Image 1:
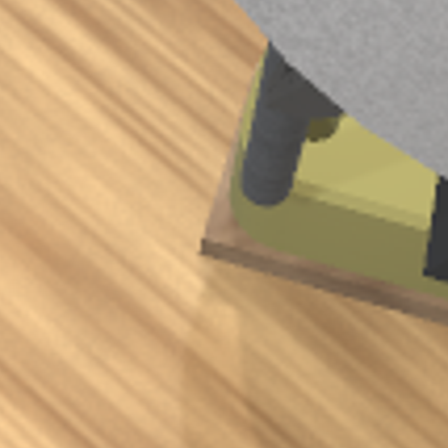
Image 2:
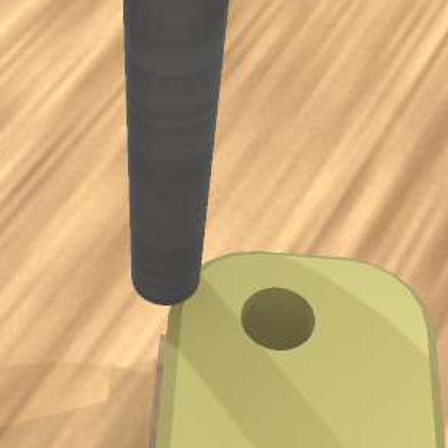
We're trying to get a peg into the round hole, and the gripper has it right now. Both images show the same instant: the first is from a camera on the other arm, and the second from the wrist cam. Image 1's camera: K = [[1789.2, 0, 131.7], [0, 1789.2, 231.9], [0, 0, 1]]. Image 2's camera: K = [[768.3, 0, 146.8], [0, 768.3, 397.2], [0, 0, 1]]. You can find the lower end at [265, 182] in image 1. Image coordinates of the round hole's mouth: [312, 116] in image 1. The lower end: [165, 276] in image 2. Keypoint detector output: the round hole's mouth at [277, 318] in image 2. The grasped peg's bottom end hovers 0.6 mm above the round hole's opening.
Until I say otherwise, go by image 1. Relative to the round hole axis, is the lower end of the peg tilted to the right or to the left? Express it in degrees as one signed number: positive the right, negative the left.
0
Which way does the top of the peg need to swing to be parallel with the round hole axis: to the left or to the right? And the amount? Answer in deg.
0 degrees
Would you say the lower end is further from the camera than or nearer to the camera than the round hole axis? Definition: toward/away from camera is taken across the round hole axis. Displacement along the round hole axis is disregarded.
nearer
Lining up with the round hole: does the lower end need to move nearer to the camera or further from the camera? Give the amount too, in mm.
11.7 mm further
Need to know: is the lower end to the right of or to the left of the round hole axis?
left
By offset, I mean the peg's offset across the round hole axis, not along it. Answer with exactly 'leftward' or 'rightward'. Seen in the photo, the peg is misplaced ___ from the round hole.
leftward
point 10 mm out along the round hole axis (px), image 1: [321, 84]
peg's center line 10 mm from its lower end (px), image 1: [273, 151]
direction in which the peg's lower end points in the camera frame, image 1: [-0.03, 0.38, 0.93]
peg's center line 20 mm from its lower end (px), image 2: [171, 132]
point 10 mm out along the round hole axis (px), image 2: [294, 259]
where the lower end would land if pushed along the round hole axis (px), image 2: [165, 280]
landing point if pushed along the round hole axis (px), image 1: [265, 184]
